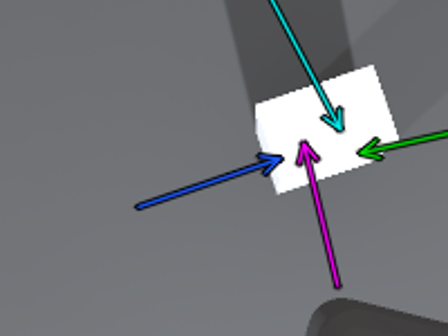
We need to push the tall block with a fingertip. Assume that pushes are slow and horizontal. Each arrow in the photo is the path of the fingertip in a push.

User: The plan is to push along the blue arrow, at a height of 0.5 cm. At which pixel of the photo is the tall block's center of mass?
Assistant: [320, 135]

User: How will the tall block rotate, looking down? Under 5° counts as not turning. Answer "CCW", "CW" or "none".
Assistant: none
